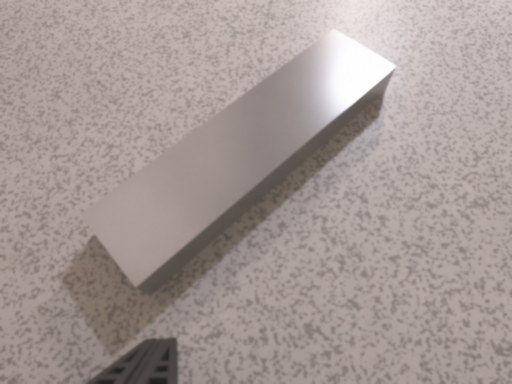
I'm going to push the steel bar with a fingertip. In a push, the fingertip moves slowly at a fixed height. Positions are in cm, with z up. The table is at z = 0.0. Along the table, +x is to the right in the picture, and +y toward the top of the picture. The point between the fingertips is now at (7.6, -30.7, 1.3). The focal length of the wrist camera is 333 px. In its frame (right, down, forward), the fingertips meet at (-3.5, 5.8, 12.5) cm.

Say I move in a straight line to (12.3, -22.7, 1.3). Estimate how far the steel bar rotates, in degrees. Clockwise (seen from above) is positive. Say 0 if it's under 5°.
0

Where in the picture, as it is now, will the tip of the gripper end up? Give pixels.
(280, 161)

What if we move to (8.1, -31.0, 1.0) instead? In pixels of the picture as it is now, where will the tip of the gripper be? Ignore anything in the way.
(178, 353)
